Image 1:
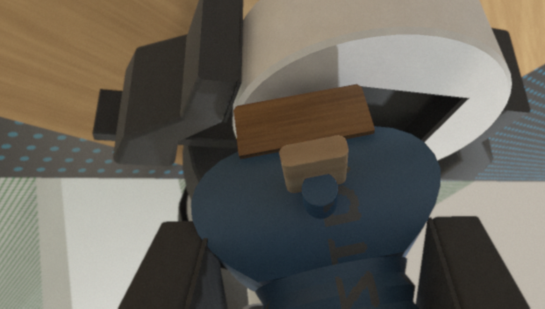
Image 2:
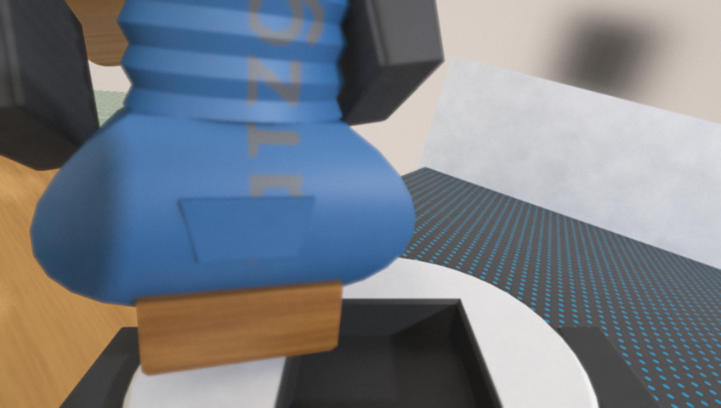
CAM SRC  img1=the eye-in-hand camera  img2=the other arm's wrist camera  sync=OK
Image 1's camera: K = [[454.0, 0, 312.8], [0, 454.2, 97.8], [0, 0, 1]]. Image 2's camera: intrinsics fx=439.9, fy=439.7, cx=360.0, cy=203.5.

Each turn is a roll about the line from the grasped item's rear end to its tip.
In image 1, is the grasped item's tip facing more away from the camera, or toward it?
Away
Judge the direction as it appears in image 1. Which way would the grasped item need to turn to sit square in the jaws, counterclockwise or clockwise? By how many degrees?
Clockwise, 1 degree
